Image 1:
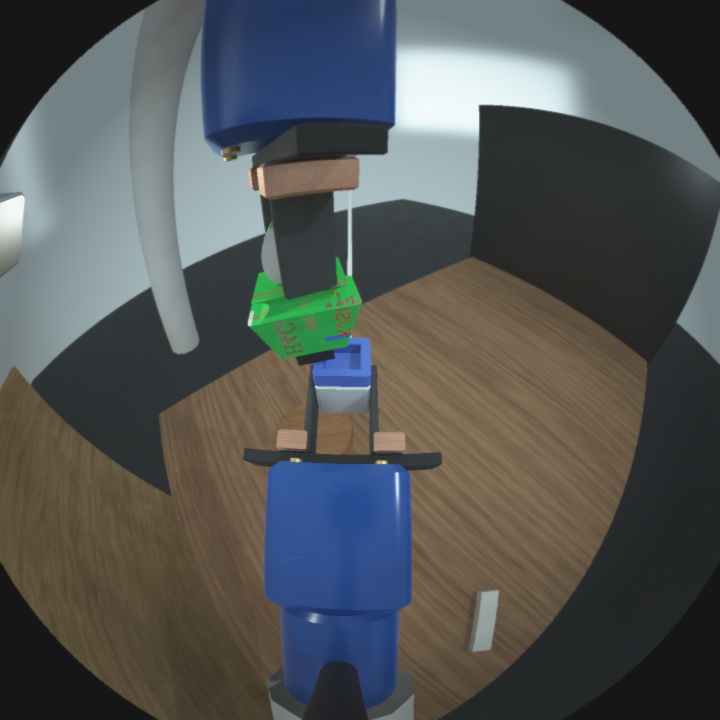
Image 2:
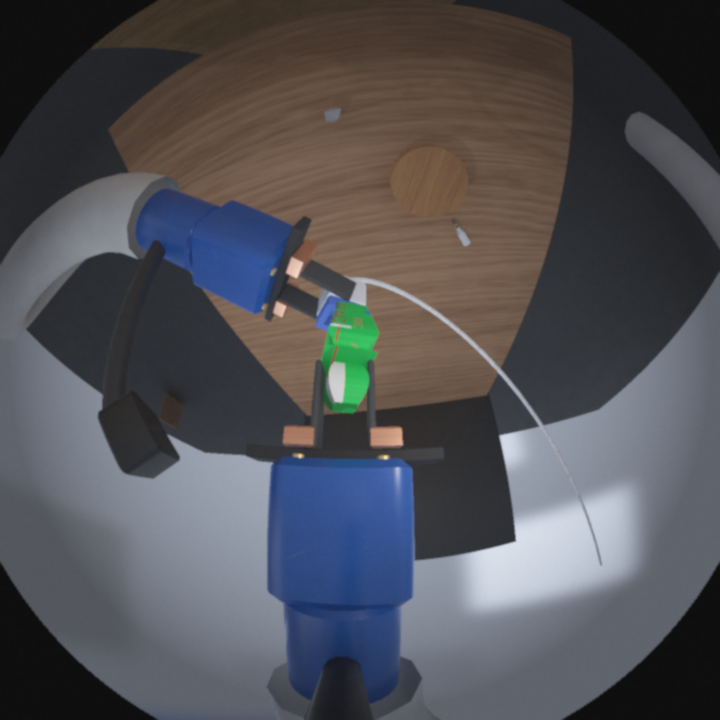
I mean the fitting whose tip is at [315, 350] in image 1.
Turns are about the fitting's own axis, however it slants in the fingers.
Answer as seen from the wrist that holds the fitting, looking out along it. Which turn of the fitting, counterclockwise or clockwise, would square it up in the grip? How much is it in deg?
counterclockwise, 14°

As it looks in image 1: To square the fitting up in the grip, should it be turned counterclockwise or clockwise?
counterclockwise

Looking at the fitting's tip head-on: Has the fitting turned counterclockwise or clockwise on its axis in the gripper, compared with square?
counterclockwise
